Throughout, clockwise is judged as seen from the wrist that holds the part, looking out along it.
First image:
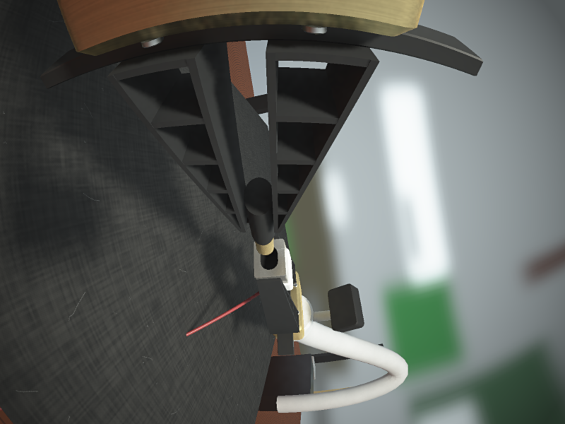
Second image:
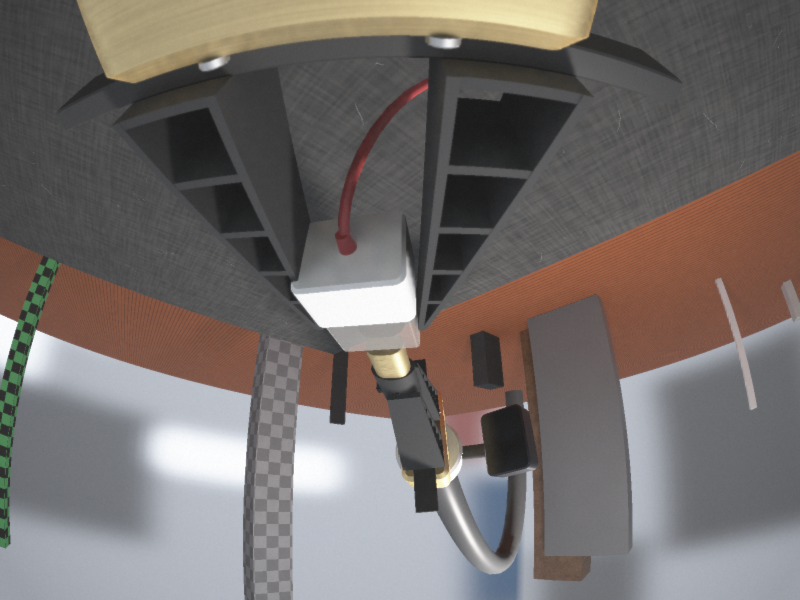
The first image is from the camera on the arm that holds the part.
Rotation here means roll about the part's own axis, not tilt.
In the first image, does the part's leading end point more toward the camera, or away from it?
away

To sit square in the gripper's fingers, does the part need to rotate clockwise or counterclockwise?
clockwise

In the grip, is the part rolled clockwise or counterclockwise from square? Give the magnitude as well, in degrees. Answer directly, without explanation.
counterclockwise, 4°
